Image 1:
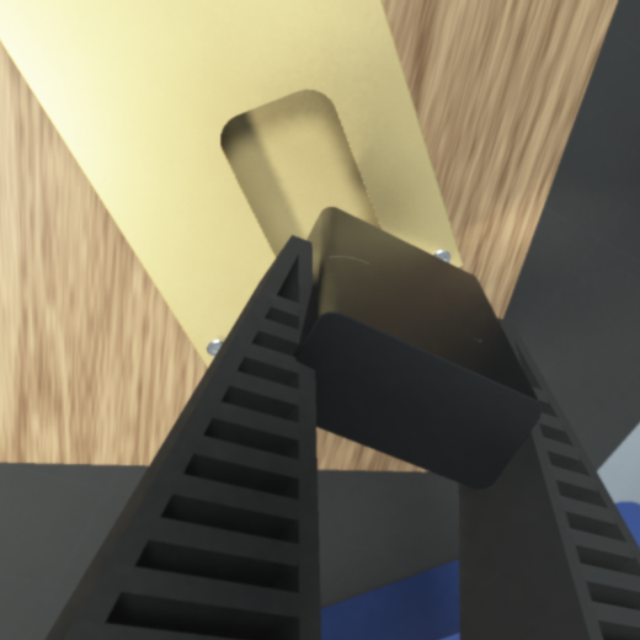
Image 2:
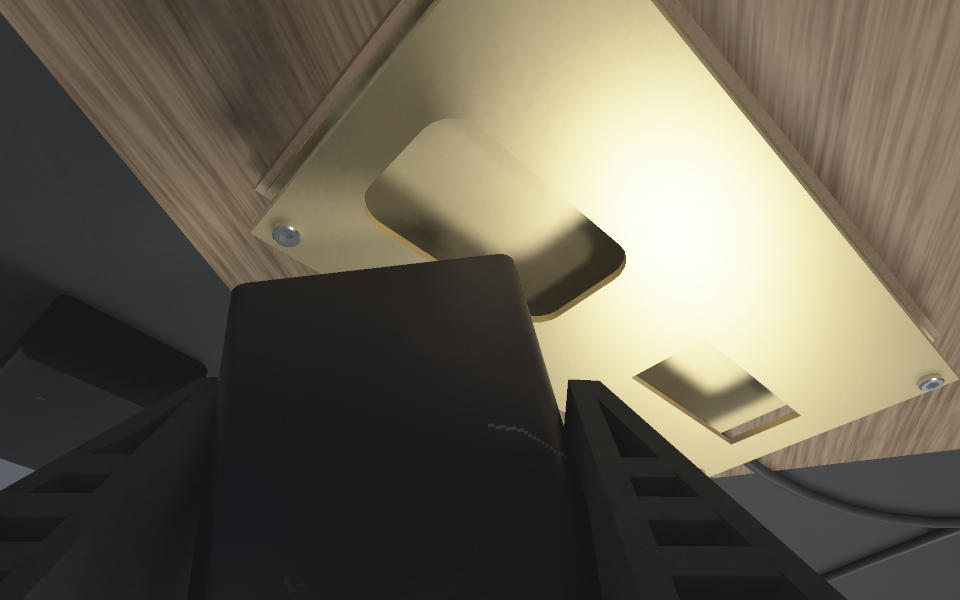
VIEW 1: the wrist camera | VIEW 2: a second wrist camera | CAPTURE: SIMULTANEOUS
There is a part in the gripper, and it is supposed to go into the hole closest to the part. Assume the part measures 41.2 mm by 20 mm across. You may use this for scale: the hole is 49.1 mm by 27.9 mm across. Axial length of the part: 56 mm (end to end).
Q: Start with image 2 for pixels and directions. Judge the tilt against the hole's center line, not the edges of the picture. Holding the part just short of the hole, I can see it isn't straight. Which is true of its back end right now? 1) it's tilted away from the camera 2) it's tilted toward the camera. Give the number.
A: 1
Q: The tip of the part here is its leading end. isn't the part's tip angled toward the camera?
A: yes
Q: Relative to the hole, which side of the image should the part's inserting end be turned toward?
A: Right
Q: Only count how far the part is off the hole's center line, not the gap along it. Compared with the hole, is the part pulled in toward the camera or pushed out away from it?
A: Pulled in
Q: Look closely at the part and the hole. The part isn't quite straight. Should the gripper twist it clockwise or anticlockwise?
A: clockwise
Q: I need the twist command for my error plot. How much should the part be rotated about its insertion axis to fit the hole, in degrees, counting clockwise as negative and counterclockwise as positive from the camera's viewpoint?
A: -42°
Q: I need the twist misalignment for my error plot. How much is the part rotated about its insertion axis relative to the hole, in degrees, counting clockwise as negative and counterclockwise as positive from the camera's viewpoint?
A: 42°
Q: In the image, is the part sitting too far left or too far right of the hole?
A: Left
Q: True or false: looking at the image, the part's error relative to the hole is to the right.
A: False
